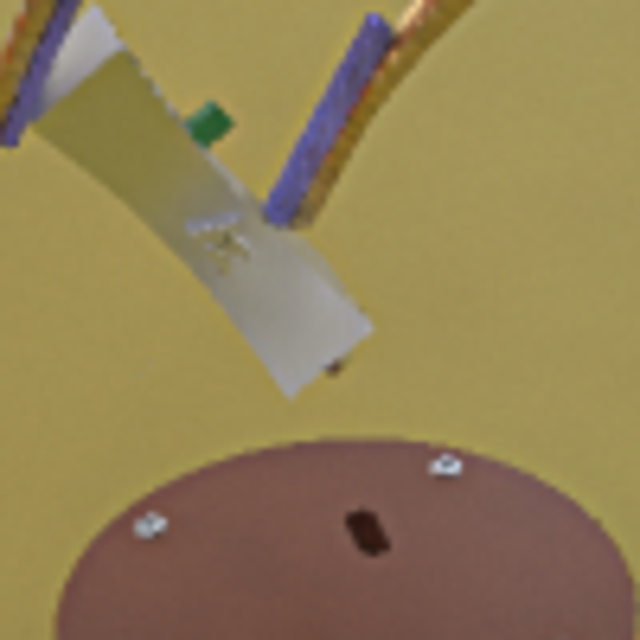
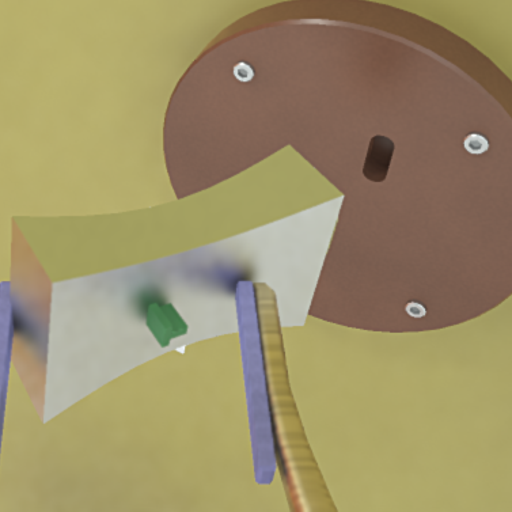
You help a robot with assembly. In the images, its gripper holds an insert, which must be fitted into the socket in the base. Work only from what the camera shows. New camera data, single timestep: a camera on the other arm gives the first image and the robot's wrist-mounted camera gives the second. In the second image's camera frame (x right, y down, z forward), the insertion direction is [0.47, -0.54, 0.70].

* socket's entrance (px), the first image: (367, 532)
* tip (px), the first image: (334, 353)
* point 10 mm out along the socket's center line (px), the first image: (365, 475)
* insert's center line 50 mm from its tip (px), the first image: (96, 95)
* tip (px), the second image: (325, 227)
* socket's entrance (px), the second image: (378, 159)
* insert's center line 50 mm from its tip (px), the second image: (66, 310)
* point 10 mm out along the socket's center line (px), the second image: (364, 188)
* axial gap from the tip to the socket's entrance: 0.0283 m
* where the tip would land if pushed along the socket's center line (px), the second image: (368, 138)
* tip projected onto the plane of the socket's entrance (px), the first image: (340, 520)

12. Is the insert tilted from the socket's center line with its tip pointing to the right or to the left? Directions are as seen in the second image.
right

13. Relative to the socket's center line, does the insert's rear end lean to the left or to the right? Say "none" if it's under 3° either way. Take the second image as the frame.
left

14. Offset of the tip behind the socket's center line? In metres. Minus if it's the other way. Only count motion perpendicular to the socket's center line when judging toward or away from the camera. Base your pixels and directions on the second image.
-0.0039

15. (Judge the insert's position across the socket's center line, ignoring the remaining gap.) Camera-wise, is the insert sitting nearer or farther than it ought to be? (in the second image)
nearer

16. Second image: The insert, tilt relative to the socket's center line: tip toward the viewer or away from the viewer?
away

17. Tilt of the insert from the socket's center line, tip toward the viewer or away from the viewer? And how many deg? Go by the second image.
away, 2°

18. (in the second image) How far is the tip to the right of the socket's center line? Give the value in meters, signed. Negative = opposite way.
-0.0033

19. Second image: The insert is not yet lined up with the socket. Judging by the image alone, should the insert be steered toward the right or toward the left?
Toward the right

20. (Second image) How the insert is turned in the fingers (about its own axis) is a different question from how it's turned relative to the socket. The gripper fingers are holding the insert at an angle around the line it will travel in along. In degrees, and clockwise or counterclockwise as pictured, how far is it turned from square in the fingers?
12 degrees, clockwise

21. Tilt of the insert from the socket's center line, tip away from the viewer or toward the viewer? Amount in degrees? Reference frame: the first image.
away, 3°
